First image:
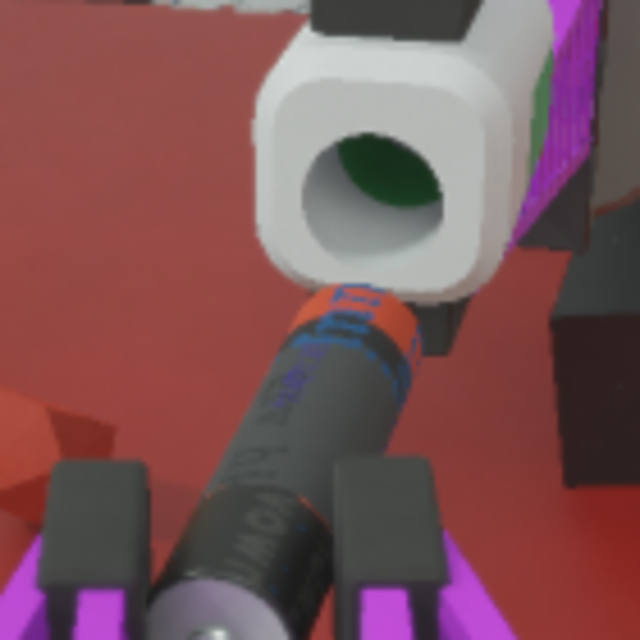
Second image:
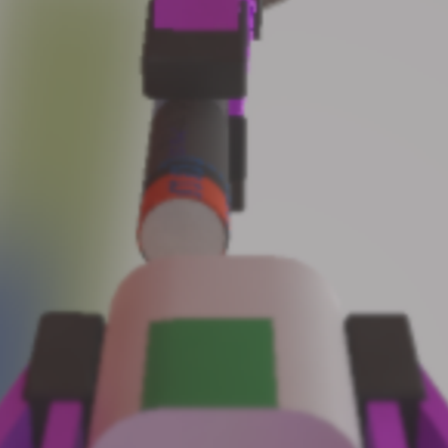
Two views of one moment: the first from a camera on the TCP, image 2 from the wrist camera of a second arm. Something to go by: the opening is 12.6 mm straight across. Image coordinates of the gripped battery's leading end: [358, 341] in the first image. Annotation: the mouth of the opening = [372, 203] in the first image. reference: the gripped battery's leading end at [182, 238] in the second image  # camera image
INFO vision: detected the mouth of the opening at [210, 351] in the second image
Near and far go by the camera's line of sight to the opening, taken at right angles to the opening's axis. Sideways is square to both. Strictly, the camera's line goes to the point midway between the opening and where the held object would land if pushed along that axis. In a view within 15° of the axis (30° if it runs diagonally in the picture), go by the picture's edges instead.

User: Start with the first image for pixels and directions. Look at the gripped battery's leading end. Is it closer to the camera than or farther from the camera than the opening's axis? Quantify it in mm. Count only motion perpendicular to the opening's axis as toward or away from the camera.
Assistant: Farther, 1.8 mm

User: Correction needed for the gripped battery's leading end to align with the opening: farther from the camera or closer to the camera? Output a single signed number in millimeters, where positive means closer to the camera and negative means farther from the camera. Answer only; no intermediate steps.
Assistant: 1.8
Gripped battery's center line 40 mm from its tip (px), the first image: [232, 610]
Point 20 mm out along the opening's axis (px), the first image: [322, 298]
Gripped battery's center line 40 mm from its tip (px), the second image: [190, 114]
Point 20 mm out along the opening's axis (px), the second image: [211, 264]
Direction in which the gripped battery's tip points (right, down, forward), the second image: [0.01, 0.52, -0.85]
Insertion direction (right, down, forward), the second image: [0.01, 0.52, -0.85]
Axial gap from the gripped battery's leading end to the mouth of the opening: 20.4 mm
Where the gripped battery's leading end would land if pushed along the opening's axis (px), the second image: [177, 325]
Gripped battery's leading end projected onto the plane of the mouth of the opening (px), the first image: [405, 241]

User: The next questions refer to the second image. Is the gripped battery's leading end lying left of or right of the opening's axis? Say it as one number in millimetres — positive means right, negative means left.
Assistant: -3.4

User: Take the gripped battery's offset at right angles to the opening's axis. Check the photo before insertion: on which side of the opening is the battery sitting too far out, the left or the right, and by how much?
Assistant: The left, 3.4 mm
